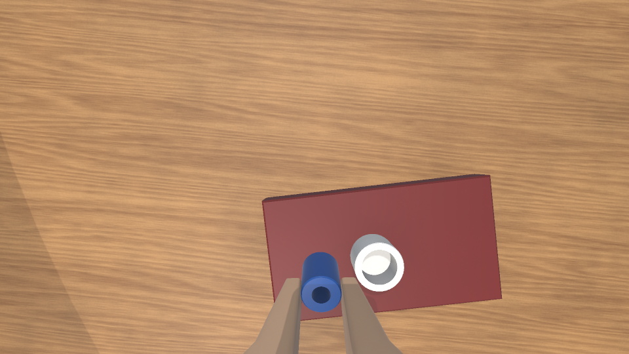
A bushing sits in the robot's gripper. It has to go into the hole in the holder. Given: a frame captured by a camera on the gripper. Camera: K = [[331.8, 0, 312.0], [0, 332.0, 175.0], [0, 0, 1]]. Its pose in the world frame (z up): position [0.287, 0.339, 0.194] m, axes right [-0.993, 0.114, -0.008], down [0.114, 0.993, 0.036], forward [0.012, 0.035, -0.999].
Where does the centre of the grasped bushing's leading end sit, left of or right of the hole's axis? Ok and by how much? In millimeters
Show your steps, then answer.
Leading end at (320, 268), hole at (379, 267)
Gap along the axis ≈ 9.1 mm
Pushed straight in, it lands at (320, 262)
Its miss has a component of 54.6 px left
Scale that way ≈ 2.12 px/mm
Offset = 54.6 / 2.12 = 25.8 mm
So: Left, 25.8 mm
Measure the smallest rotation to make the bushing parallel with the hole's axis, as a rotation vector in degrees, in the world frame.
[12, -1, 0]
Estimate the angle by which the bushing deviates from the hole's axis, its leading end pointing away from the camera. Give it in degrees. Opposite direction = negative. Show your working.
If it were straight, the bushing would be seen about 18° from end-on
It's seen about 30° from end-on
Its tail end leans 30 - 18 = 12° away from the camera, so its leading end points toward the camera
So: -12
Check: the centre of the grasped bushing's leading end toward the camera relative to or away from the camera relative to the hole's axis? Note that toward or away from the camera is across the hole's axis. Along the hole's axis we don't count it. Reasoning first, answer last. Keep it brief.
Leading end at (320, 268), hole at (379, 267)
Gap along the axis ≈ 9.1 mm
Pushed straight in, it lands at (320, 262)
Its miss has a component of 23.8 px toward the camera
Scale that way ≈ 2.1 px/mm
Offset = 23.8 / 2.1 = 11.3 mm
So: Toward
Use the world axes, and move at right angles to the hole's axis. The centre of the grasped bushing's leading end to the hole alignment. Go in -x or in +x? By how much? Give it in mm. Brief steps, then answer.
Move right ≈ 25.7 mm, along [-0.98, -0.21, 0.00]
Move away from the camera ≈ 11.3 mm, along [-0.21, 0.98, 0.00]
x: 25.7 × -0.98 + 11.3 × -0.21 = -27.6 mm
So: -x, 27.6 mm
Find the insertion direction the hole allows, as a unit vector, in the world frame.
[0.00, 0.00, -1.00]
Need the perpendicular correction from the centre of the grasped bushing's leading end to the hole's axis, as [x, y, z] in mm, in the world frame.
[-27.6, 5.6, 0.0]
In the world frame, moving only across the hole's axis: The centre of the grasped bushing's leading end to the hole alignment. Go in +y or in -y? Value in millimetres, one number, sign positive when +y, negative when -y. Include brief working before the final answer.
Move right ≈ 25.7 mm, along [-0.98, -0.21, 0.00]
Move away from the camera ≈ 11.3 mm, along [-0.21, 0.98, 0.00]
y: 25.7 × -0.21 + 11.3 × 0.98 = 5.7 mm
So: 5.7
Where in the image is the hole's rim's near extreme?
(373, 250)
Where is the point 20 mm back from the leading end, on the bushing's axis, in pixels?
(321, 294)
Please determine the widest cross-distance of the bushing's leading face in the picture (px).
36 px
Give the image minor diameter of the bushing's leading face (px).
32 px
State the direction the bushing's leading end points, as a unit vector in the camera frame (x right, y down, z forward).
[0.01, -0.24, 0.97]
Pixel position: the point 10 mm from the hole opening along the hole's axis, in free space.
(383, 274)
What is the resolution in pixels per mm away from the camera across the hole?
2.1
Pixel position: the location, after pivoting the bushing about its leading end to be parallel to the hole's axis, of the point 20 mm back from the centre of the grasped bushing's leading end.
(321, 284)
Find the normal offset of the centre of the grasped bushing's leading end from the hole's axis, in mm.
28.1 mm
